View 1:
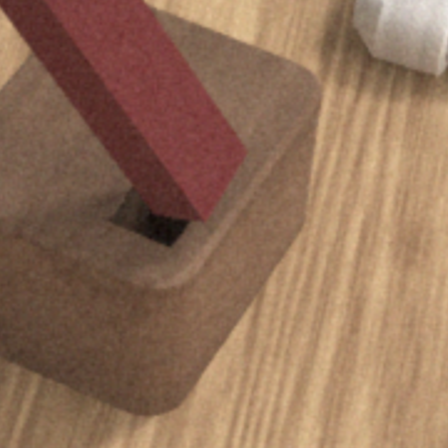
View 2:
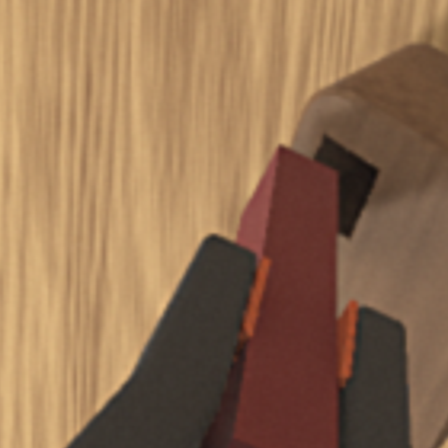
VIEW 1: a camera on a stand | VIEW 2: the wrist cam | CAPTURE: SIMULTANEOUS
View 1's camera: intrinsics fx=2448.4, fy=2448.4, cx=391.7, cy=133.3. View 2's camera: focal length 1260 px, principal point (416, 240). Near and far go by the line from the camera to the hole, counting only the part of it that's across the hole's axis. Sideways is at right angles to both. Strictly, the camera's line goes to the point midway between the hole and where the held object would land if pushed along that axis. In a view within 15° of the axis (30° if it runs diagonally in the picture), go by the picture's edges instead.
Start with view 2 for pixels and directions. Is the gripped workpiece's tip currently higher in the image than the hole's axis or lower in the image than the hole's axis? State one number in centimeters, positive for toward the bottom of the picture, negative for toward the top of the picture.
-0.3
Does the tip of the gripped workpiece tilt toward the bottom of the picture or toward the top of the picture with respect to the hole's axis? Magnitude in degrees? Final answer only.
14.9 deg up
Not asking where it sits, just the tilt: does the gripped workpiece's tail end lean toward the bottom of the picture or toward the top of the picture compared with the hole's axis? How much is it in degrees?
14.9 deg down
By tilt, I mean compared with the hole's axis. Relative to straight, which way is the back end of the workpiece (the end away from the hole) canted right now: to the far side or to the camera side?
Camera side
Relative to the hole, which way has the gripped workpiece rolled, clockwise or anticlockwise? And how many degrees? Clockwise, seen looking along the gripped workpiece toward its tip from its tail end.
4.5 deg clockwise
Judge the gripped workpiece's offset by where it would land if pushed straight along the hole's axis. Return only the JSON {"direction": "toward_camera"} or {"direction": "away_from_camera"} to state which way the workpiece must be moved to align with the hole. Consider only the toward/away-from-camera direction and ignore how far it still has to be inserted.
{"direction": "toward_camera"}
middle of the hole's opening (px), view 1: (161, 204)
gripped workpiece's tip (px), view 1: (201, 183)
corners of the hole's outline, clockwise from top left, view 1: (152, 163), (214, 188), (170, 246), (107, 220)
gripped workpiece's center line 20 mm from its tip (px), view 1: (142, 100)
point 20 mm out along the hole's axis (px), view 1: (168, 112)
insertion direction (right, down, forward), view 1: [-0.12, 0.72, 0.69]
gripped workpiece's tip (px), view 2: (289, 193)
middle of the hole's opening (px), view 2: (336, 188)
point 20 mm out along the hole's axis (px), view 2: (271, 231)
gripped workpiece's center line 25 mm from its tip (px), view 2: (282, 249)
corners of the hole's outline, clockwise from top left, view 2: (324, 134), (379, 170), (349, 240), (296, 205)
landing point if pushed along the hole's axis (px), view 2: (306, 183)
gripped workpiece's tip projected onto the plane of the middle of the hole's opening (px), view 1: (199, 206)
